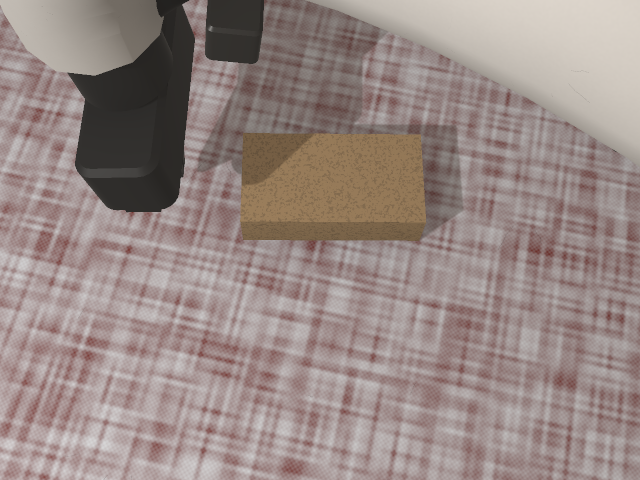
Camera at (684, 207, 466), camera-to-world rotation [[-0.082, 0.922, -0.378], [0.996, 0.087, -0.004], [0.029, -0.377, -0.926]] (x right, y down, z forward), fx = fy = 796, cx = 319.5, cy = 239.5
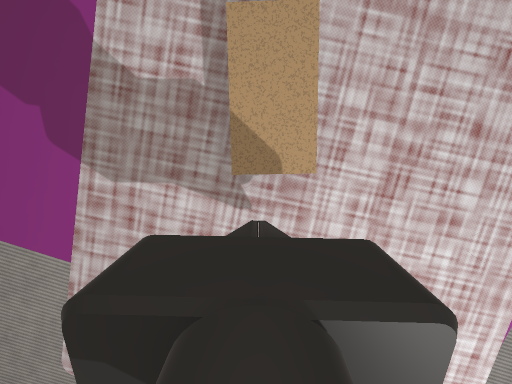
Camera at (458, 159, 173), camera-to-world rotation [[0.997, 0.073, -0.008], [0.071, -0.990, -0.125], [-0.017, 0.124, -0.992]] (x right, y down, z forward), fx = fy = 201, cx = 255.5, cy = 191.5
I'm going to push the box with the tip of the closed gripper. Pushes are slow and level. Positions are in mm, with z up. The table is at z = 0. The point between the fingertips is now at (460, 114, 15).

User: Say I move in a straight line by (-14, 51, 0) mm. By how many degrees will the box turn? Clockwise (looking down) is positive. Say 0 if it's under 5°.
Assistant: 6

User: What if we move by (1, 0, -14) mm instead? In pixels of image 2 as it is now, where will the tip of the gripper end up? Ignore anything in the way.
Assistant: (259, 218)

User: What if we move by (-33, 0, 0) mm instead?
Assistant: (217, 219)

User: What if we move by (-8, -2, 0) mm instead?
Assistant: (248, 224)

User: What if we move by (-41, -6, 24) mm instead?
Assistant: (198, 236)
